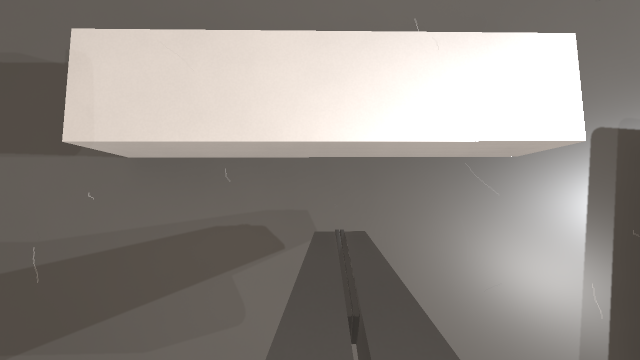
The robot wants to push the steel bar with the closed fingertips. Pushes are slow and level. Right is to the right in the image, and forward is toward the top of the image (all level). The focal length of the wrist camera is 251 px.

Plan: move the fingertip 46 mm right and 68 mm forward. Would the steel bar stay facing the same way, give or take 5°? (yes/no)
no

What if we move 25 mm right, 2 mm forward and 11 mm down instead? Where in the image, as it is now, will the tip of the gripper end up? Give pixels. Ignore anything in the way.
[393, 230]

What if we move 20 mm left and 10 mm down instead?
[287, 237]
